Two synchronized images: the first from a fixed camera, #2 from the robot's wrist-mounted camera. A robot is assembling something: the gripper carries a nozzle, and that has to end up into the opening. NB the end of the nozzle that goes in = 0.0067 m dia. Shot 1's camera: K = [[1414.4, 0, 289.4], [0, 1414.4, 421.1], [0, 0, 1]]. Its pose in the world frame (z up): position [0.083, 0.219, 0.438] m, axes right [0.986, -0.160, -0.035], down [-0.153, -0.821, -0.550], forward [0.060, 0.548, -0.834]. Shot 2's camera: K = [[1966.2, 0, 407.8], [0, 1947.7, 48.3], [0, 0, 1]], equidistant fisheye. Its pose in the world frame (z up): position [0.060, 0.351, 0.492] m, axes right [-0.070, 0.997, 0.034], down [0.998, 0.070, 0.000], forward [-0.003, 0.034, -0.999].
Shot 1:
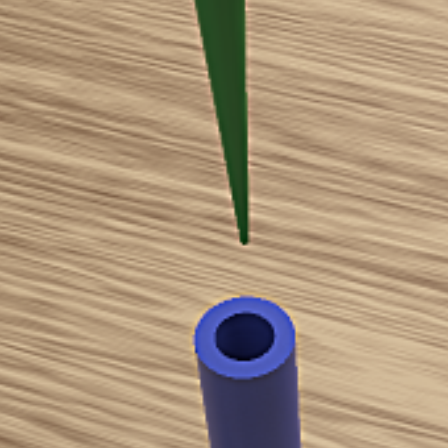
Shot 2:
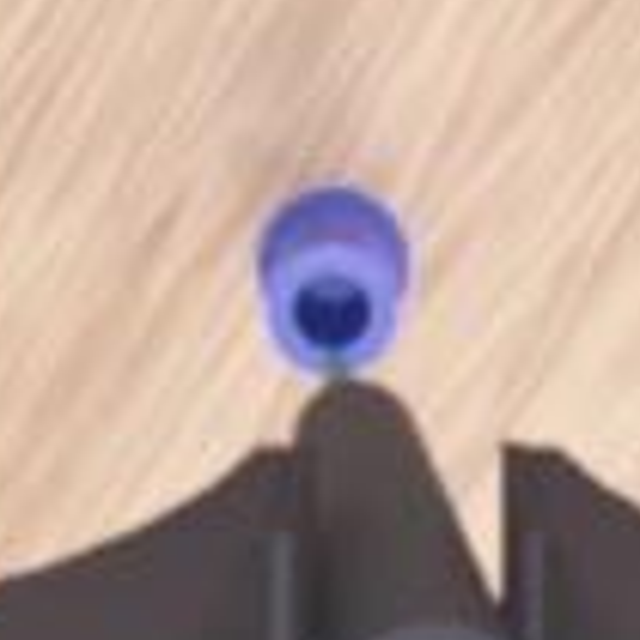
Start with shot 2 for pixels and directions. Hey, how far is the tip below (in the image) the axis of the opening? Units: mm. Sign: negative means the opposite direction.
1.4

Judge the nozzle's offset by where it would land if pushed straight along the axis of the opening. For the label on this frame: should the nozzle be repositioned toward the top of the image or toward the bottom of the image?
Top

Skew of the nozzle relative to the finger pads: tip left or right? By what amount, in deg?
left, 5 deg

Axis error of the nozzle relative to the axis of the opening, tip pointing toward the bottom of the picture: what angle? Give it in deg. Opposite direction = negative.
0

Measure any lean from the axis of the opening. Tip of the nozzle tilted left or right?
Left

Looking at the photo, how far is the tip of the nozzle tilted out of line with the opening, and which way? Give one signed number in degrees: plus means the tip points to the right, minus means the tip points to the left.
-3°
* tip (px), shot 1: [244, 241]
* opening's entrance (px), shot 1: [244, 336]
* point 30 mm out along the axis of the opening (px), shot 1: [231, 206]
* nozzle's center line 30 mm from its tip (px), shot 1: [227, 77]
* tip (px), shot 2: [331, 352]
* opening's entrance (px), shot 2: [332, 311]
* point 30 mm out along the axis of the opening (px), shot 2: [330, 350]
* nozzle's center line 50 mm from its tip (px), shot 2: [357, 445]
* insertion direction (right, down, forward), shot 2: [-0.03, 0.00, 1.00]
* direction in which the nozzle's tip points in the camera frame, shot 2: [-0.08, 0.00, 1.00]
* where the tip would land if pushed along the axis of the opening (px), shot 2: [332, 323]
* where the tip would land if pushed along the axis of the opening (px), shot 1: [253, 334]
